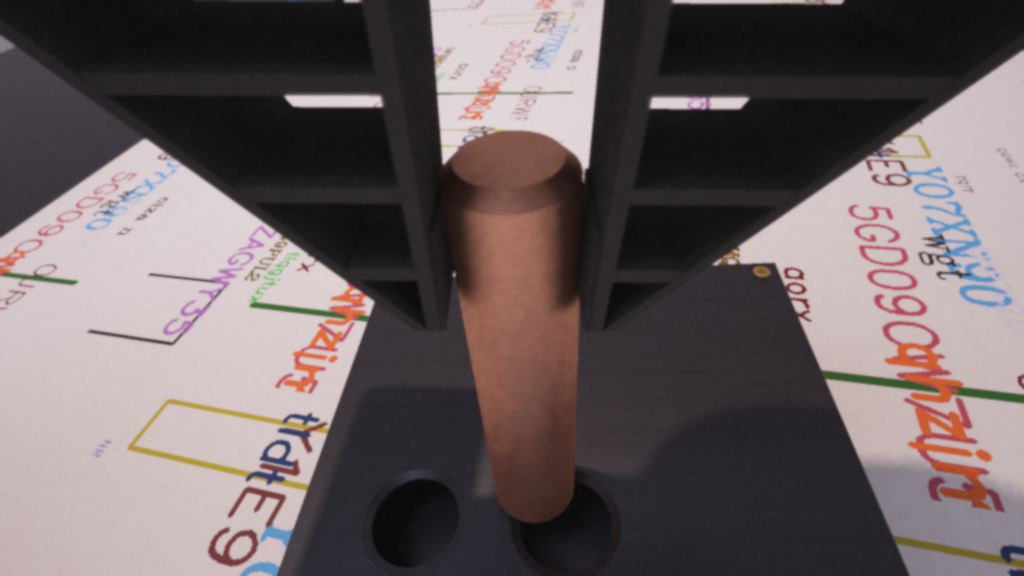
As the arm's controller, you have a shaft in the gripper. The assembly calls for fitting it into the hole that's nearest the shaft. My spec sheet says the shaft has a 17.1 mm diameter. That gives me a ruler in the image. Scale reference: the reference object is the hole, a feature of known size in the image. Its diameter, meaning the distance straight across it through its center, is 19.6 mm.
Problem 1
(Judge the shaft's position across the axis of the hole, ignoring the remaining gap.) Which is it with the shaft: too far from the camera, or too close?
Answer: Too far from the camera, 7.7 mm.
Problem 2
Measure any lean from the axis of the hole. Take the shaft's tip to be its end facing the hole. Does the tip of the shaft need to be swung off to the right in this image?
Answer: Yes.
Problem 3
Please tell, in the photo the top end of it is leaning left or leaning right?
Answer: right
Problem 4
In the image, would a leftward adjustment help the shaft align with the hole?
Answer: No
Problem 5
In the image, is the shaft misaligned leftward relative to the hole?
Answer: Yes
